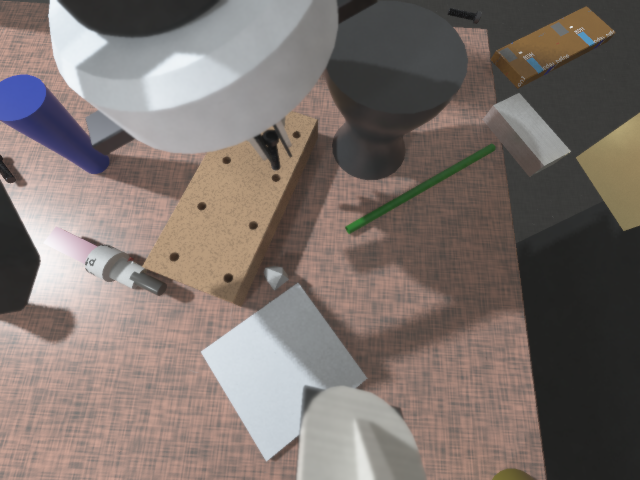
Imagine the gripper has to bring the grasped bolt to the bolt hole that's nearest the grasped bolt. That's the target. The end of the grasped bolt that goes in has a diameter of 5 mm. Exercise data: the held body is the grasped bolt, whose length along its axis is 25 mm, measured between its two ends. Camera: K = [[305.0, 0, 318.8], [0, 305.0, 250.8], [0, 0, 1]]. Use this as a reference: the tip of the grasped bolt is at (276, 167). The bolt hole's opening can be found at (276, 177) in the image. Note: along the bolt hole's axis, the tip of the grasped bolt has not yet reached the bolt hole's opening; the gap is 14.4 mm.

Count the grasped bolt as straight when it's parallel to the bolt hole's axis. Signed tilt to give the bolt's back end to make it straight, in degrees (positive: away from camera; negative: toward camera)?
-4°

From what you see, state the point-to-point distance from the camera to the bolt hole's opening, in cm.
18.8 cm

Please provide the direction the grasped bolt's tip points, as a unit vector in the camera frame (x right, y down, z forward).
[-0.02, 0.35, 0.94]

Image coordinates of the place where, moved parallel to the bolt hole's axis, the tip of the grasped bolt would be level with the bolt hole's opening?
(279, 180)
